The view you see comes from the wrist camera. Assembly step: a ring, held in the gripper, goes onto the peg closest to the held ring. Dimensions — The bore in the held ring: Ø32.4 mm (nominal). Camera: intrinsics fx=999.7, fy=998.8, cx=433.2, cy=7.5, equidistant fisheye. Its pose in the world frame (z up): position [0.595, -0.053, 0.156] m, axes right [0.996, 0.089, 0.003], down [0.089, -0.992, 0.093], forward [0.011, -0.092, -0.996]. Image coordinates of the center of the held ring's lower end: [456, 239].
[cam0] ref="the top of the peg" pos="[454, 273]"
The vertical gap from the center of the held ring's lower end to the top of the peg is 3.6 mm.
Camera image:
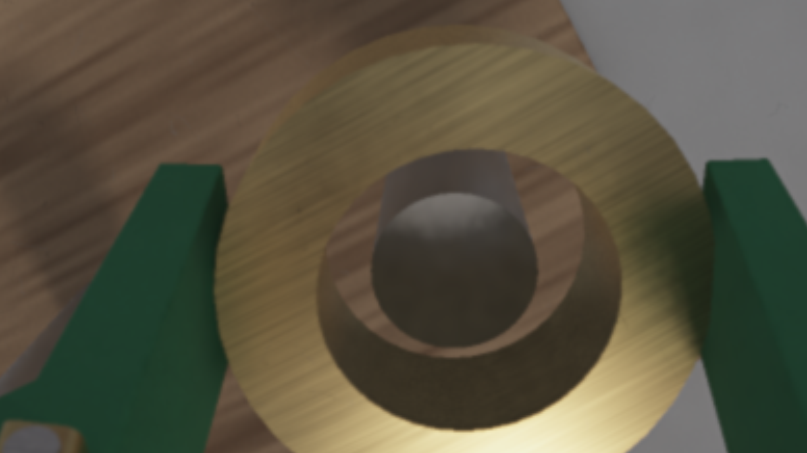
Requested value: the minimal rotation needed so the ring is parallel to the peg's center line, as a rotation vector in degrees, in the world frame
[1, -3, 0]
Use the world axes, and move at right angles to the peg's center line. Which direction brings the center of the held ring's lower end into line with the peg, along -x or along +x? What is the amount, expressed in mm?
+x, 0.5 mm
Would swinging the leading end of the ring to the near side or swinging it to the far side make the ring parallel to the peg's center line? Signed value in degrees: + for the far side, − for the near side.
-1
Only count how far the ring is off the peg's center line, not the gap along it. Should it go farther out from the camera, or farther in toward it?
Farther out from the camera, 5.8 mm.
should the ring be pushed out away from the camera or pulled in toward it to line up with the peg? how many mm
pushed out away from the camera, 5.8 mm
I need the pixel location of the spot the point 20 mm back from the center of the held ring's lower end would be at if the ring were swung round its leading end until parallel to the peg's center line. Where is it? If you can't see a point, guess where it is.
[460, 299]
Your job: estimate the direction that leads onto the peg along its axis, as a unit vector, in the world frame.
[0.00, 0.00, -1.00]
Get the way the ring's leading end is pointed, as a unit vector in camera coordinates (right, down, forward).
[-0.06, -0.08, 1.00]
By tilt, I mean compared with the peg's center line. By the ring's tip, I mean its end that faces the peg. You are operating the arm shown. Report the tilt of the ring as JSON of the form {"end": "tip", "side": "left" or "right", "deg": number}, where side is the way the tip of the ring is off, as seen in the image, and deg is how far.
{"end": "tip", "side": "left", "deg": 3}
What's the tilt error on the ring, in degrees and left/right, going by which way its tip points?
3° left
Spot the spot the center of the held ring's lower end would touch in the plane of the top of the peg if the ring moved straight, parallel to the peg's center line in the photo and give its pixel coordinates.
[455, 230]
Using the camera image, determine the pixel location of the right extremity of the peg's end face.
[538, 266]
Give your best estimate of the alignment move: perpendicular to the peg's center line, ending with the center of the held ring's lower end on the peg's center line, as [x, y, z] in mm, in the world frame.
[0.5, -5.8, 0.0]
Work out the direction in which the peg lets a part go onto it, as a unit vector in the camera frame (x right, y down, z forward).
[0.00, -0.09, 1.00]
